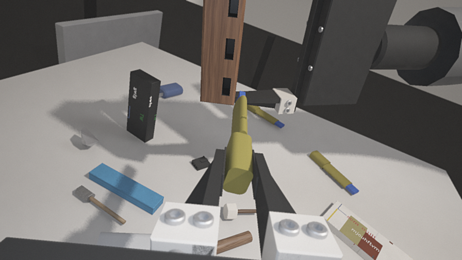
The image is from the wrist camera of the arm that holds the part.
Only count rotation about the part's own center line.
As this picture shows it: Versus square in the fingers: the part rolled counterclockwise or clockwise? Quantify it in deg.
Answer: Clockwise, 11°

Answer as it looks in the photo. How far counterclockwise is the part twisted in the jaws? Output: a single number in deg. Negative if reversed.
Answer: -11
